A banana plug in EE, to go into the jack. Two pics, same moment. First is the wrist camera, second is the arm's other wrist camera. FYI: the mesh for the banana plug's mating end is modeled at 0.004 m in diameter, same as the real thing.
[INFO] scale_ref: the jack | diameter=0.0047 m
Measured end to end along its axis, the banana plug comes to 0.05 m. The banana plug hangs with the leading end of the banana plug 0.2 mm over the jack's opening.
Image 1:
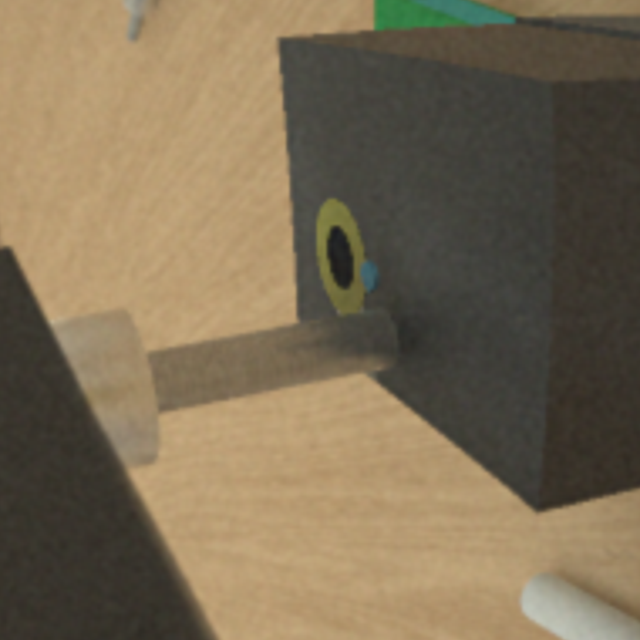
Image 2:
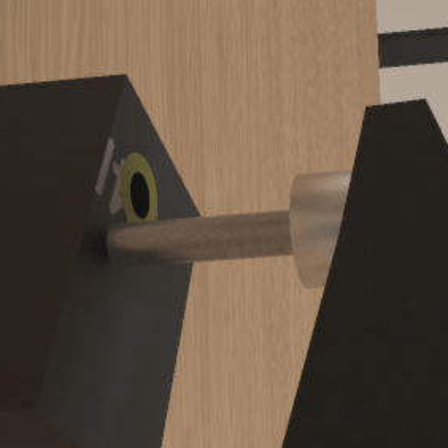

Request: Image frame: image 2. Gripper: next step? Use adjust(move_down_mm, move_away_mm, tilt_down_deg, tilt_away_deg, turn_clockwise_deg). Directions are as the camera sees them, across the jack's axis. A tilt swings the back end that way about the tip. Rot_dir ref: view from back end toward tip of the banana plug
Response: adjust(-4.6, 7.9, 1, 1, 0)
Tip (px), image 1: (393, 336)
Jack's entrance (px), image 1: (340, 257)
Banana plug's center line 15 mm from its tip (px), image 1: (181, 377)
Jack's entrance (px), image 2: (139, 195)
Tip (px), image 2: (110, 246)
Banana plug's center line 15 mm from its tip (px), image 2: (271, 234)
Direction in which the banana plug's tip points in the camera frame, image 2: [-0.99, 0.07, 0.14]
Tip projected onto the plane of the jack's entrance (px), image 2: (109, 246)
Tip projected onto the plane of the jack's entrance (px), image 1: (395, 336)
